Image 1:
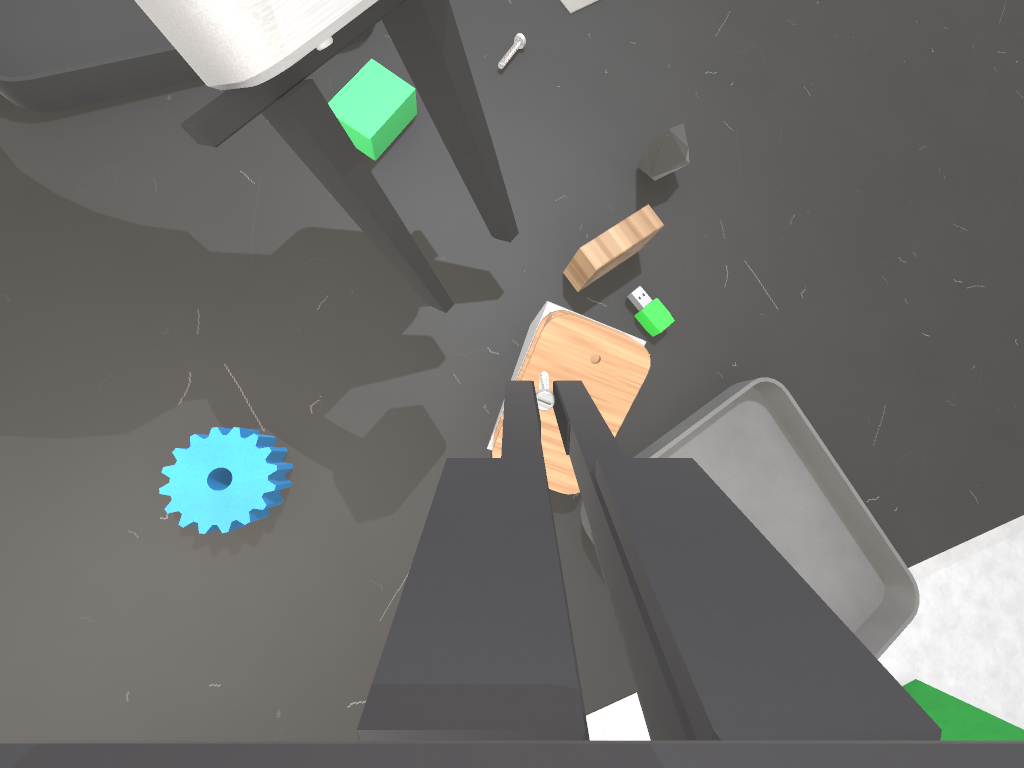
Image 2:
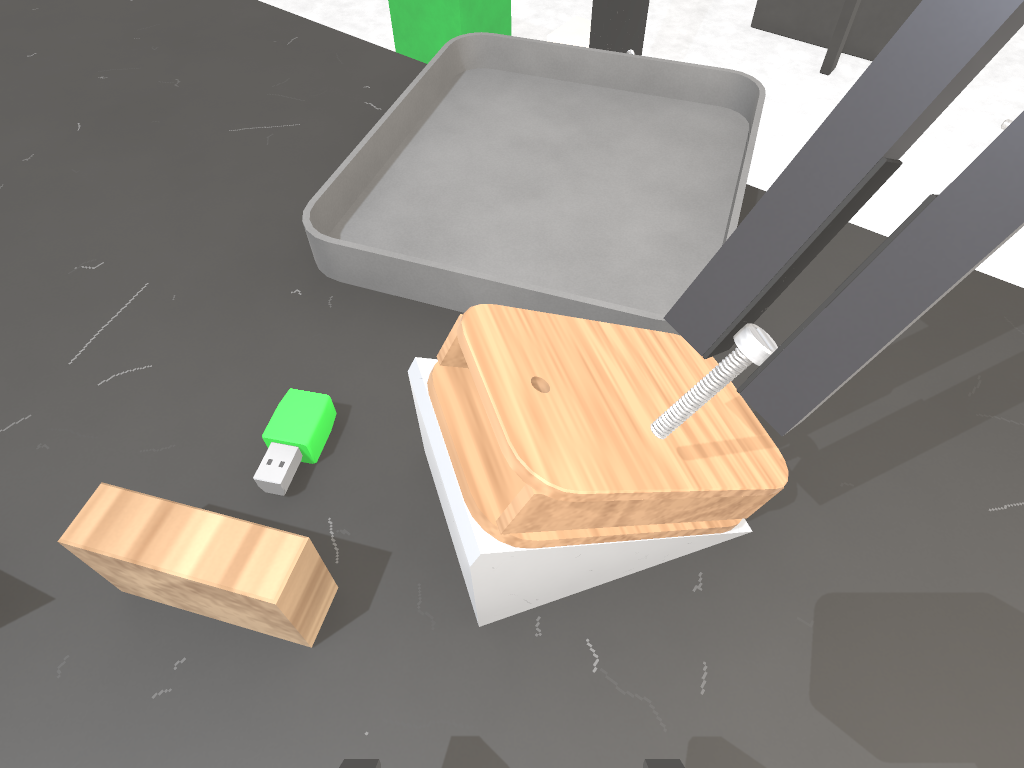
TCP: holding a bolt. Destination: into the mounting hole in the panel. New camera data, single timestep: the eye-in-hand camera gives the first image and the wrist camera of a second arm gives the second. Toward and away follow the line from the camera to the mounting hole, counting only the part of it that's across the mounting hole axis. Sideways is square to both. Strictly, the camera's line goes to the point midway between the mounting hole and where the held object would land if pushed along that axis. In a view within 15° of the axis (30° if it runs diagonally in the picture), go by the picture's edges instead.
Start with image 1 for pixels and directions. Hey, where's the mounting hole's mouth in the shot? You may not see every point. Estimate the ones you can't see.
[595, 359]
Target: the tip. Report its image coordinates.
[543, 375]
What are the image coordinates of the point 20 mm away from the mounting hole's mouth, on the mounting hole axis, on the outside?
[605, 370]
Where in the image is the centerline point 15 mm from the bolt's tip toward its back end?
[544, 388]
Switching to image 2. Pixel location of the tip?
[657, 431]
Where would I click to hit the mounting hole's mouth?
[540, 384]
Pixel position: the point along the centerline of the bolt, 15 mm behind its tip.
[711, 383]
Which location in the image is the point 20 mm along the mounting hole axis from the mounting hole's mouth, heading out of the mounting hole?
[589, 316]
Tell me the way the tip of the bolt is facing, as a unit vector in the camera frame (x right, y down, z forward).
[-0.54, 0.62, 0.56]
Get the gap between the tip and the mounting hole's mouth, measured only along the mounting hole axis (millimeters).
10.7 mm
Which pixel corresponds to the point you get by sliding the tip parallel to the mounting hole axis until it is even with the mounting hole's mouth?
[627, 463]
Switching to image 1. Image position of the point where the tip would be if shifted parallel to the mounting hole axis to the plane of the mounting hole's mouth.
[542, 369]
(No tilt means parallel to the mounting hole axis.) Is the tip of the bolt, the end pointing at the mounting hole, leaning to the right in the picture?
Yes
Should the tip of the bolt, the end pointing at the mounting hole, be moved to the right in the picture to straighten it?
No
